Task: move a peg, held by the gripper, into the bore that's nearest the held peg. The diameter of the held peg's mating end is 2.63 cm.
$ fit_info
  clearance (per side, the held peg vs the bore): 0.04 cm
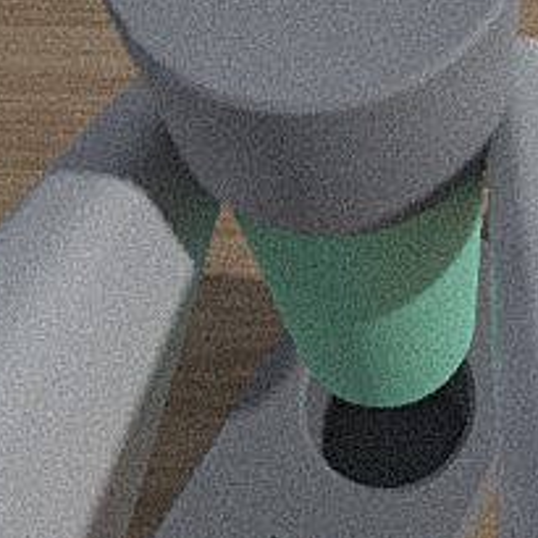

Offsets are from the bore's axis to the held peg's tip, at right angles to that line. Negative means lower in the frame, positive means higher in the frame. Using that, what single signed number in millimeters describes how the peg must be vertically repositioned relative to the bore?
-6 mm
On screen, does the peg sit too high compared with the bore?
Yes
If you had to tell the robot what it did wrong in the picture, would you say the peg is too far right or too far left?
I'd say it's too far right.
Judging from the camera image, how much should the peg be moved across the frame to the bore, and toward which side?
1 mm toward the left
